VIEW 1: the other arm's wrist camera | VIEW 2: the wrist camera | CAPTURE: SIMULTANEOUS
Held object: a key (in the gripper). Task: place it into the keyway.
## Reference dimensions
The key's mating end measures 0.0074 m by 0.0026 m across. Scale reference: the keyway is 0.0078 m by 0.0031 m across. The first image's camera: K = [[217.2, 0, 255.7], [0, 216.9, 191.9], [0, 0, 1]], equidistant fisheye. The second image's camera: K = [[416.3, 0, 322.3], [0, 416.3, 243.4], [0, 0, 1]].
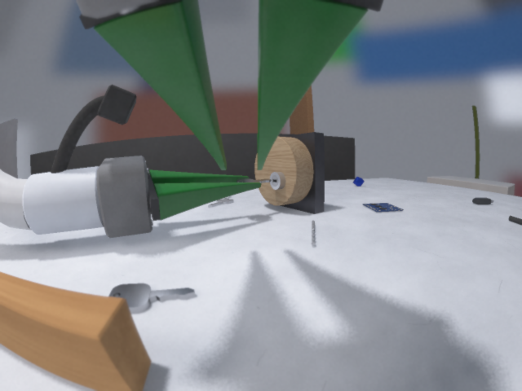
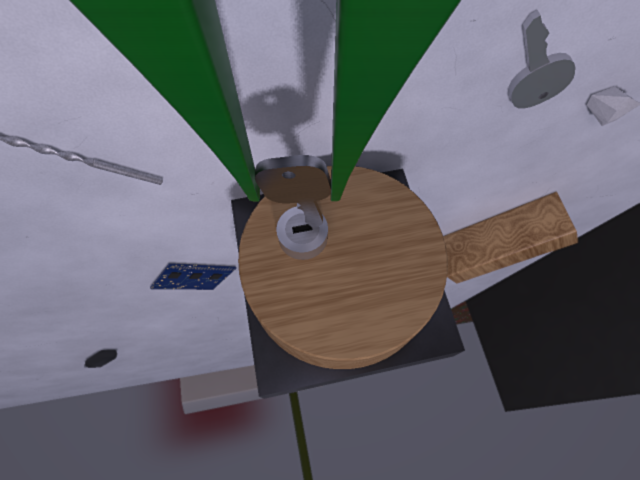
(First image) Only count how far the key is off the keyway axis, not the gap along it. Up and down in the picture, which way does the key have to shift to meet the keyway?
Down

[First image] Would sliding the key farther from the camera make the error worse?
Yes

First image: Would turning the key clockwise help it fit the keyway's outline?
No.

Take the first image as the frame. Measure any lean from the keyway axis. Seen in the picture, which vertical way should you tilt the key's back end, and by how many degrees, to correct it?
Up, 2°

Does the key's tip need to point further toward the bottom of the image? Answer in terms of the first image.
Yes

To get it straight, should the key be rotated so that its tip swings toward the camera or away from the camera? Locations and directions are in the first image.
Toward the camera

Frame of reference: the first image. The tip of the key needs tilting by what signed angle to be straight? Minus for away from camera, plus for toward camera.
+10°
